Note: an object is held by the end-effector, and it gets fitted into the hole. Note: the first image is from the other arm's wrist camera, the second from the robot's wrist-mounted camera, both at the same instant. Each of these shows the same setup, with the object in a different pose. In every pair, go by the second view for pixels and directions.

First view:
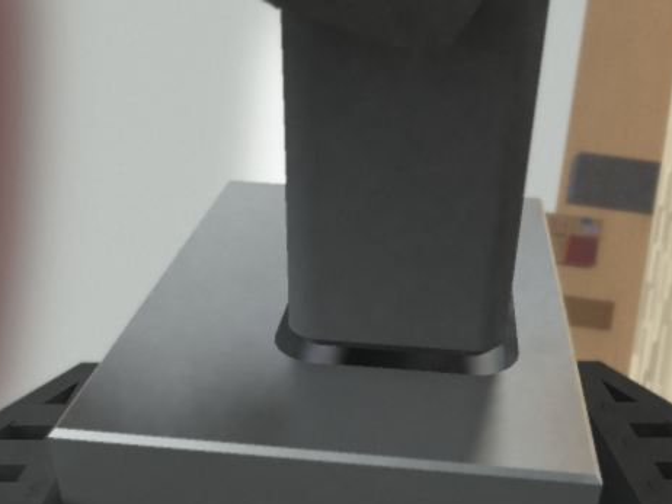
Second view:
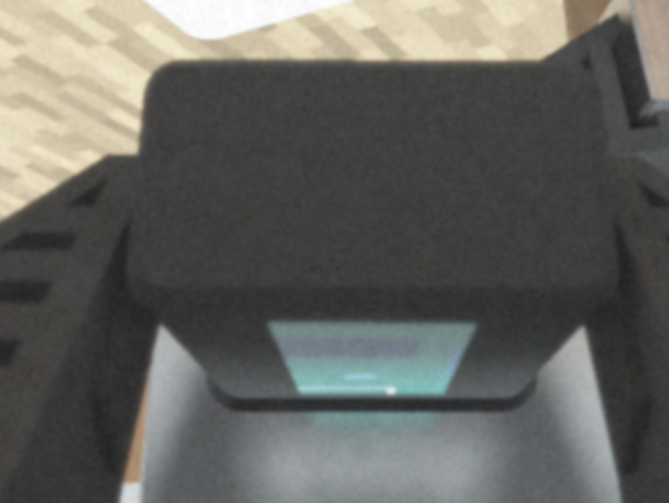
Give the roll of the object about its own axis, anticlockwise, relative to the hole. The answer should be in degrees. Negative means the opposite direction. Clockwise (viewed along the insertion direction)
0
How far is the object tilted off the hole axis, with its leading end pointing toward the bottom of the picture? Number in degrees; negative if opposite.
0
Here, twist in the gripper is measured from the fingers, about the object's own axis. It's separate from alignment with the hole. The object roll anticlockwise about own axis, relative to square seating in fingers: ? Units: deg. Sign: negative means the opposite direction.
0
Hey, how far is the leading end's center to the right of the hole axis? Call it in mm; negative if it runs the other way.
0.0
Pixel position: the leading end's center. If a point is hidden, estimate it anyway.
(372, 312)
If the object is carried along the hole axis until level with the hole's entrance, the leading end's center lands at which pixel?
(372, 312)
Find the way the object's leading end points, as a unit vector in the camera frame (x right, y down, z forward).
[-0.01, 0.38, 0.93]

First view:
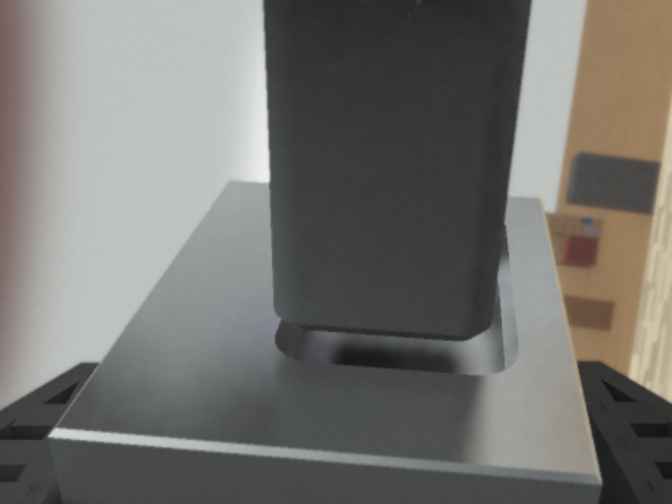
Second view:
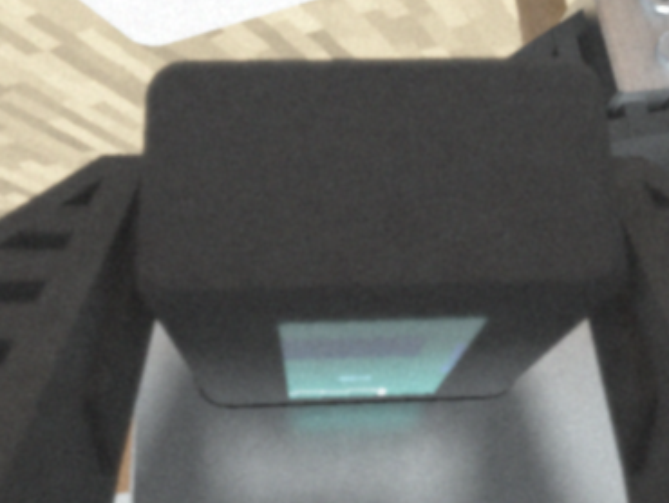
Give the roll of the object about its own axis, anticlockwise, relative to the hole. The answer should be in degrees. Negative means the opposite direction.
0
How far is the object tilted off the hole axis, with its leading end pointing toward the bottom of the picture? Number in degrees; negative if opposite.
0
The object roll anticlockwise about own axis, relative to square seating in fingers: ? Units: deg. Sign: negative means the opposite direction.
+2
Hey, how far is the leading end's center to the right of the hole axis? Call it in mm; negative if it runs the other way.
0.0
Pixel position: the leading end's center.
(356, 314)
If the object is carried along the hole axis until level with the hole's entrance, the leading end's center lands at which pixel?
(356, 317)
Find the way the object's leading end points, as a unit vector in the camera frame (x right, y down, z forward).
[-0.06, 0.38, 0.92]

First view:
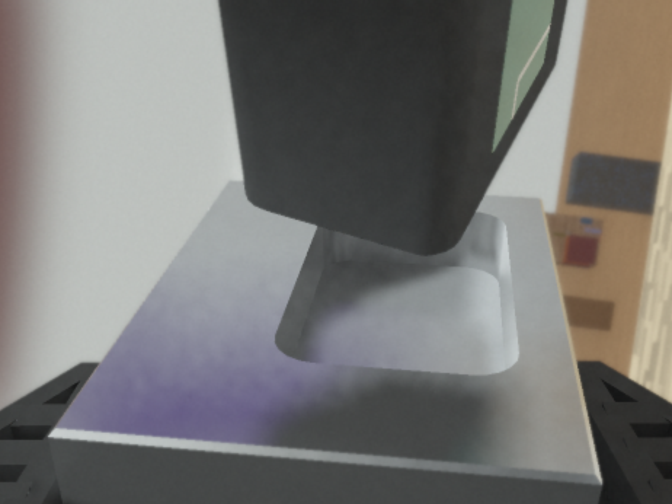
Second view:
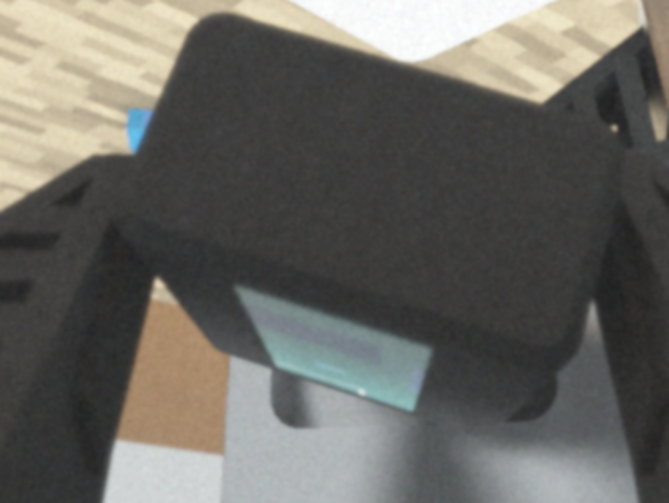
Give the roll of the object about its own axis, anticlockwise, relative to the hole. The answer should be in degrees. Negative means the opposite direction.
-18
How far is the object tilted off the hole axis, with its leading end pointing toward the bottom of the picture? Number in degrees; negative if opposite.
0
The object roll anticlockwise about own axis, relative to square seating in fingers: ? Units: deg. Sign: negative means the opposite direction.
-18
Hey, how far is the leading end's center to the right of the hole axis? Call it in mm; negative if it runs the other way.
0.0
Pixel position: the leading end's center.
(372, 312)
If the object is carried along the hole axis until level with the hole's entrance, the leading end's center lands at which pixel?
(407, 335)
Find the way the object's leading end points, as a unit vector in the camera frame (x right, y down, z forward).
[-0.01, 0.38, 0.93]
